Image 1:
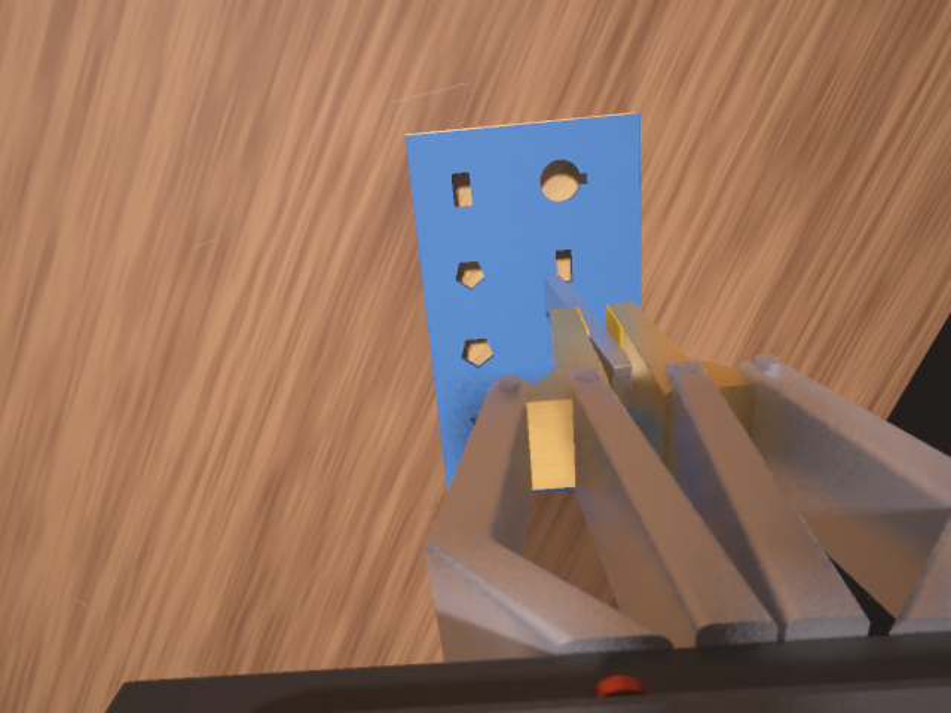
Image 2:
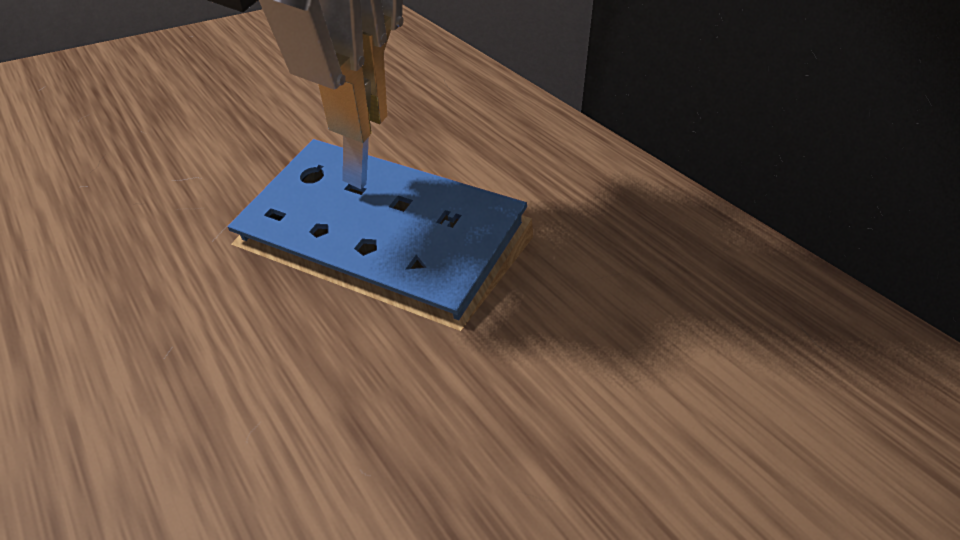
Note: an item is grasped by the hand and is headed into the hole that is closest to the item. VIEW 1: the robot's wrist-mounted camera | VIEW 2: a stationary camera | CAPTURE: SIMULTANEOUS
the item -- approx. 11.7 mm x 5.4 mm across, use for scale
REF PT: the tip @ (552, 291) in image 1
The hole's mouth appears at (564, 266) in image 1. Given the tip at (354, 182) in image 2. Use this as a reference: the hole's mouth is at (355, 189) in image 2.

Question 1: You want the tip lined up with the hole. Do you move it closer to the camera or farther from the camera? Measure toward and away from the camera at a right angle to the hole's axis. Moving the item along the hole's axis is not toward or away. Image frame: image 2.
farther

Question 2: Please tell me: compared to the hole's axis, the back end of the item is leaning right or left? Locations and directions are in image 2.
right

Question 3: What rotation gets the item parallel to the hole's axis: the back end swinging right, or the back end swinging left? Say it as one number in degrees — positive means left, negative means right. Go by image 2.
+13

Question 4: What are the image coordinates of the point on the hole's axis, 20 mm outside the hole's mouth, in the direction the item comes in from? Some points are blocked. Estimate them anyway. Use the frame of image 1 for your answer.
(572, 275)

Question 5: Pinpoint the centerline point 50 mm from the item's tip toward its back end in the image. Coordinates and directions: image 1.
(602, 358)

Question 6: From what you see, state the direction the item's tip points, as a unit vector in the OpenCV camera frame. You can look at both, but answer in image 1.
[-0.14, -0.43, 0.89]

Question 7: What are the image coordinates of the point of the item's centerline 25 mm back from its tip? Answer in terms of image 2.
(355, 145)

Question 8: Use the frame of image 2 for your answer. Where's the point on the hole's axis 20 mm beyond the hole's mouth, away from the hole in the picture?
(347, 161)

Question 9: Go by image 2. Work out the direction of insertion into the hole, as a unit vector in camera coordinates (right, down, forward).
[0.08, 0.65, 0.76]

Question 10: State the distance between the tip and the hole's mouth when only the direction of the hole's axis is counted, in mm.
12 mm

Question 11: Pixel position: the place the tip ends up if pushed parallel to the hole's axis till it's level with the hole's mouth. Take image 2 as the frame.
(359, 199)

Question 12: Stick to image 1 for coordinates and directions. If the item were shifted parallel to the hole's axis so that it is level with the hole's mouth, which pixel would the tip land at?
(548, 285)

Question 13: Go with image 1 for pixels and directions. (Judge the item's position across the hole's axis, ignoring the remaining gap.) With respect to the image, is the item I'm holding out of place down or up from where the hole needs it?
down

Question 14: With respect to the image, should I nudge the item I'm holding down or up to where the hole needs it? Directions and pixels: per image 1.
up
